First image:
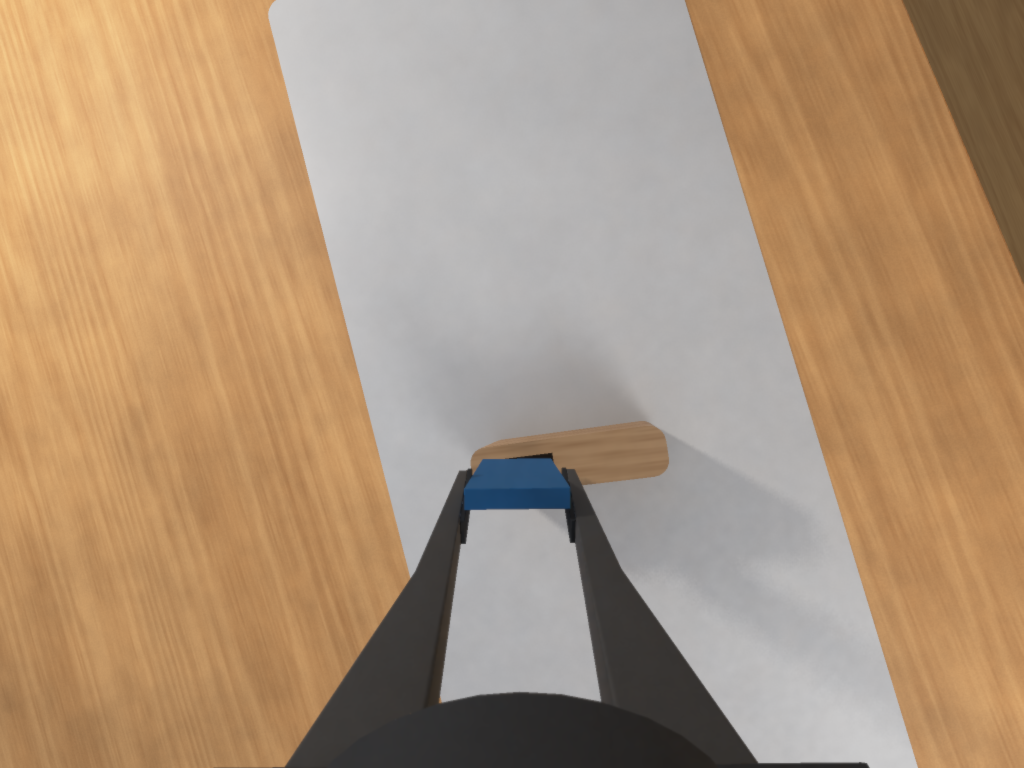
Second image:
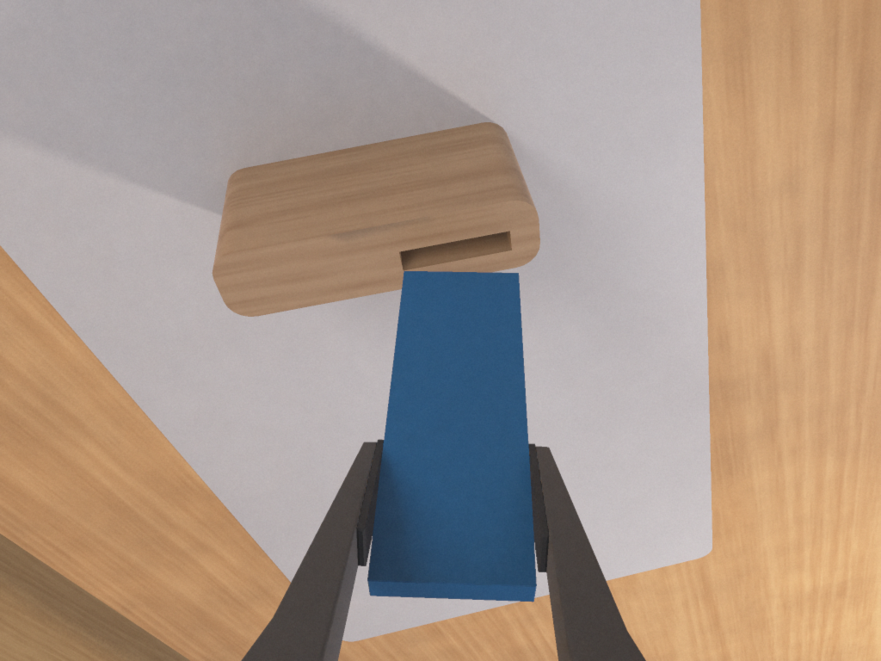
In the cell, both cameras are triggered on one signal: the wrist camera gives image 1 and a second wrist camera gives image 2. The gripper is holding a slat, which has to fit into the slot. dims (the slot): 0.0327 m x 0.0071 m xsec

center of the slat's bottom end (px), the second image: (461, 280)
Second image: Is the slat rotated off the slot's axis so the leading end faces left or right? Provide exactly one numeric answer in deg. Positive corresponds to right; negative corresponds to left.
+9.2
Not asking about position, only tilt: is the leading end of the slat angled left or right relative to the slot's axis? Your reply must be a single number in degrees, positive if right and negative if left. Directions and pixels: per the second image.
+9.2
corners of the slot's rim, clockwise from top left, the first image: (487, 461), (552, 452), (554, 467), (489, 475)
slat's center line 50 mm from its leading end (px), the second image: (456, 419)
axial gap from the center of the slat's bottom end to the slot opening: 12 mm
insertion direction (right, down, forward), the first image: [0.17, 0.02, 0.99]
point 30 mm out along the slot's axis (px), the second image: (471, 319)
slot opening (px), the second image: (456, 251)
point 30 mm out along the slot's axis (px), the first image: (510, 472)
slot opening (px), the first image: (520, 464)
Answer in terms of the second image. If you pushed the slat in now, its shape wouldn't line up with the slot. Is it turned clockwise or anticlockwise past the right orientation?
It's turned clockwise past it.
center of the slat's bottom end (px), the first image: (516, 465)
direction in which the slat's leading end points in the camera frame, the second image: [0.04, -0.69, 0.72]
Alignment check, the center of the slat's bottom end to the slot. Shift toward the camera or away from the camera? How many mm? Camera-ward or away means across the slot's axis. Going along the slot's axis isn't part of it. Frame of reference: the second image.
toward, 1 mm
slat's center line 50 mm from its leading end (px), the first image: (517, 479)
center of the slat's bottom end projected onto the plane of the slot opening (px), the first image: (520, 462)
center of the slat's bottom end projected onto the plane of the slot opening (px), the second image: (455, 253)
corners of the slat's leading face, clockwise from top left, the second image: (404, 270), (518, 272), (517, 289), (404, 287)
